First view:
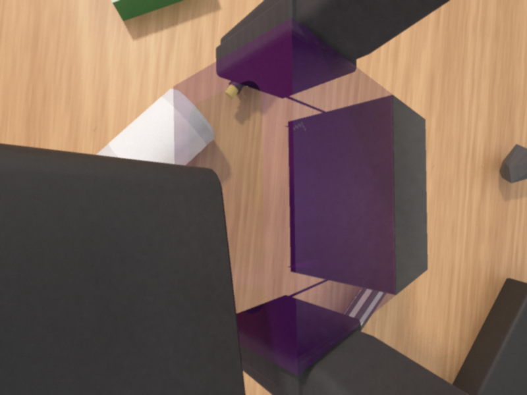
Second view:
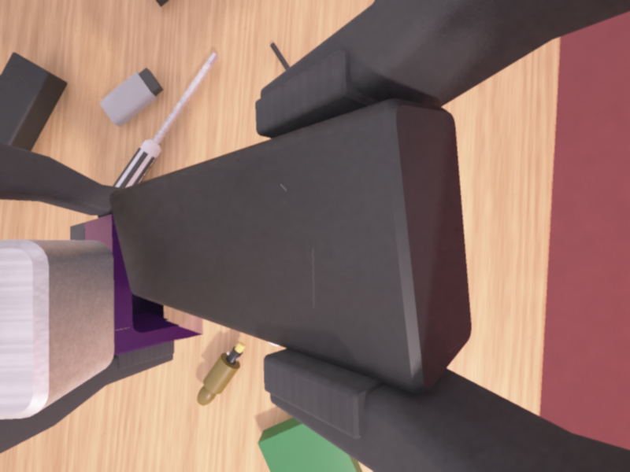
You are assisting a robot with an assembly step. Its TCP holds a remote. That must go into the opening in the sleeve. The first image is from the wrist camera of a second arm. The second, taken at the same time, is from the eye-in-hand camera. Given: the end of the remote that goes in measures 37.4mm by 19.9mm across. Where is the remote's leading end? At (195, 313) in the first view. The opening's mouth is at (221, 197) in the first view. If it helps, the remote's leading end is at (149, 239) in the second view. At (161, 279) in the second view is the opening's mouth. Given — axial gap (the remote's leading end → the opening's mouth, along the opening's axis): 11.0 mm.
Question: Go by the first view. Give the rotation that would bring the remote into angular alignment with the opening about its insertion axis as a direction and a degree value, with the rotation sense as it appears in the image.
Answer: clockwise 11 deg
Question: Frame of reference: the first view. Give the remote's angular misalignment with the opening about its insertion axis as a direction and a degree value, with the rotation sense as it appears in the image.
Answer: anticlockwise 11 deg
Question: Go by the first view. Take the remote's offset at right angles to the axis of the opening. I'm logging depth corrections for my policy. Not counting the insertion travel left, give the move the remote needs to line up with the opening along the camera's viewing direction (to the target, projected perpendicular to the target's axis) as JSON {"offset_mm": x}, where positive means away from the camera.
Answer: {"offset_mm": 4.5}
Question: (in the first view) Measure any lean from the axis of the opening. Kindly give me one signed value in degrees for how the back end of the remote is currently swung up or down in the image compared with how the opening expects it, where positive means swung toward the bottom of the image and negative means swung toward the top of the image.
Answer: -2°
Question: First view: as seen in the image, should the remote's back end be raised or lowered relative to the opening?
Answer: it should be lowered.
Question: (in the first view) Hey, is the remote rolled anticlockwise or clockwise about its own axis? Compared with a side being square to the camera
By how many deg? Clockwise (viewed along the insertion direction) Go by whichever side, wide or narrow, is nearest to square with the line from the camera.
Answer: Clockwise, 13 degrees
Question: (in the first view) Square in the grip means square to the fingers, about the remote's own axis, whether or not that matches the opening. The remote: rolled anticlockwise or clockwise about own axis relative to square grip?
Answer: Anticlockwise
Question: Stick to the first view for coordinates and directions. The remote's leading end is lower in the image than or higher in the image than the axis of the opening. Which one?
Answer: Lower
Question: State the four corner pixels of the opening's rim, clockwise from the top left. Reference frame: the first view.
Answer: (187, 106), (261, 73), (265, 320), (191, 289)
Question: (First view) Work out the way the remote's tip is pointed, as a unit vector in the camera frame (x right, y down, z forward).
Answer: [0.69, 0.02, 0.72]
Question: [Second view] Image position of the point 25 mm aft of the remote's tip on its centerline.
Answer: (179, 240)
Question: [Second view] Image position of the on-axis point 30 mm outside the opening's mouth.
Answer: (196, 284)
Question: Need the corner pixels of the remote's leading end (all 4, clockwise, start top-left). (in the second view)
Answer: (110, 194), (163, 188), (182, 279), (134, 294)
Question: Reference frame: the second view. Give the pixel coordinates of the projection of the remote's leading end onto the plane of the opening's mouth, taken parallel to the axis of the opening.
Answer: (138, 240)
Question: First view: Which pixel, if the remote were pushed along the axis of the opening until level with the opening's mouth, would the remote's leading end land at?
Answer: (252, 292)
